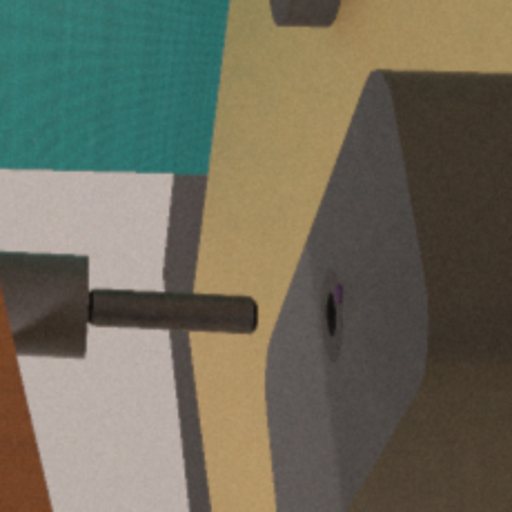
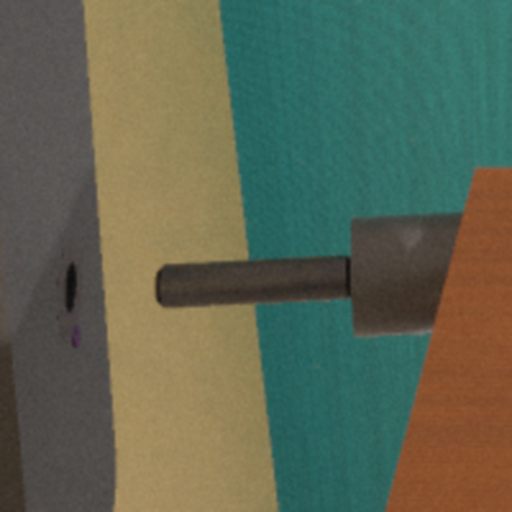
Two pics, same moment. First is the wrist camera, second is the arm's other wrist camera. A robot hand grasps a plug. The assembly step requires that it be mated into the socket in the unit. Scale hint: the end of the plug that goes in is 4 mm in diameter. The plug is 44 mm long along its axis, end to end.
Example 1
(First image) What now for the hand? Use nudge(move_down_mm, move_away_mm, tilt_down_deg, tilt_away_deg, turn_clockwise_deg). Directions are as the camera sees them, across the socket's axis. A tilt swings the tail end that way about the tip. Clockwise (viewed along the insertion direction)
nudge(-0.3, 0.1, 1, -2, 0)
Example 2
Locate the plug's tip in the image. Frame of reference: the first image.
[256, 315]
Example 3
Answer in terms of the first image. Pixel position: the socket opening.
[331, 314]
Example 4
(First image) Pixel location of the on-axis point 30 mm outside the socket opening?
[49, 307]
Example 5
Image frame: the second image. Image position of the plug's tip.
[157, 286]
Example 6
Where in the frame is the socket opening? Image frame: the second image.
[70, 287]
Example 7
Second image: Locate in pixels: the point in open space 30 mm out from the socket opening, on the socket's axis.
[397, 281]
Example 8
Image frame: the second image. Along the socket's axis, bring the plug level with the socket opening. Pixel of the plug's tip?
[69, 288]
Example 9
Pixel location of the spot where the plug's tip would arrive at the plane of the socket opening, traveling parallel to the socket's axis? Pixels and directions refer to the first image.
[331, 317]
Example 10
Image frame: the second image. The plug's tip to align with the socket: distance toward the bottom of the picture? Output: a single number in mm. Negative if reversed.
-0.1
